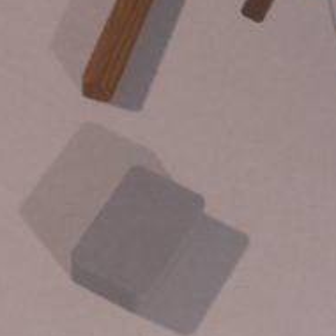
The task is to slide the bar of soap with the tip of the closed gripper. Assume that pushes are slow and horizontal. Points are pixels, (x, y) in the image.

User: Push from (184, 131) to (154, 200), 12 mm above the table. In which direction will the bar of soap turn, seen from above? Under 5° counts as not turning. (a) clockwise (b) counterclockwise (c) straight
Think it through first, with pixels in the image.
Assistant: In the image, it goes mostly down.
The center of mass is at (137, 238).
The push's line passes through the center of mass.
Pushing down, through the center of mass, slides it with almost no turn.
Answer: c
